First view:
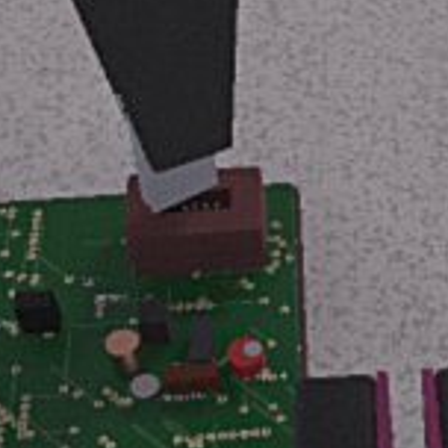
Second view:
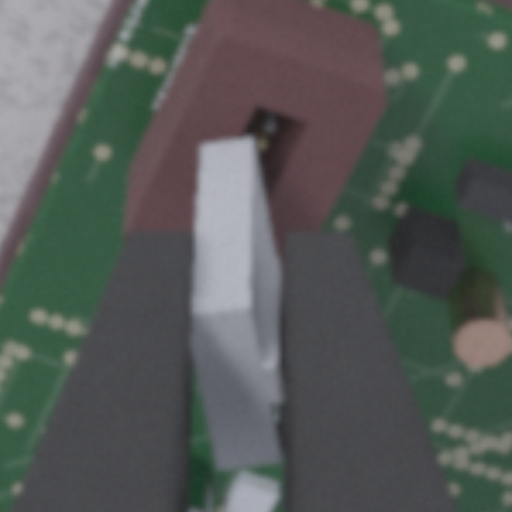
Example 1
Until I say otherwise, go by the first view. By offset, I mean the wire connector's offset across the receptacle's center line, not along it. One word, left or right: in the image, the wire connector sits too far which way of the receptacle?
left

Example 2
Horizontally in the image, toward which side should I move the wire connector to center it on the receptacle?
The right.

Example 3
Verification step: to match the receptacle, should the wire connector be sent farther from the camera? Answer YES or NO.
NO

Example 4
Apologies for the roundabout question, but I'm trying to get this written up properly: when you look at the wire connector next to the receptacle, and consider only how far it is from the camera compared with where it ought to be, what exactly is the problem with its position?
It's too far from the camera

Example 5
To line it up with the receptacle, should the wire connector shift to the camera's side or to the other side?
the camera's side

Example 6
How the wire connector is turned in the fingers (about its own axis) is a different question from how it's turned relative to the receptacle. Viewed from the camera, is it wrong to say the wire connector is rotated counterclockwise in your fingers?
No

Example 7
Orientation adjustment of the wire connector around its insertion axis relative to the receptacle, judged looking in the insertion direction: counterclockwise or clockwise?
clockwise
